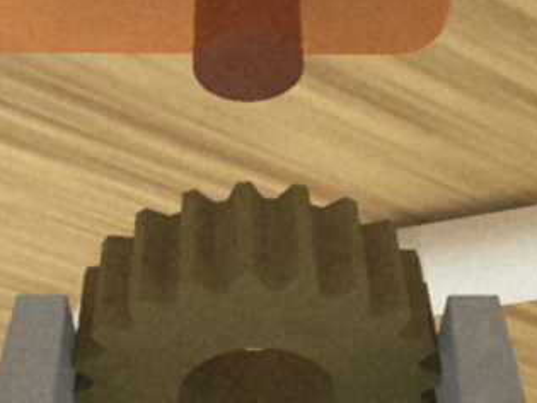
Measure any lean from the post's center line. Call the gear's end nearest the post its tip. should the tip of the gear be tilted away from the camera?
no
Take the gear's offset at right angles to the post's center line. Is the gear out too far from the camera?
Yes
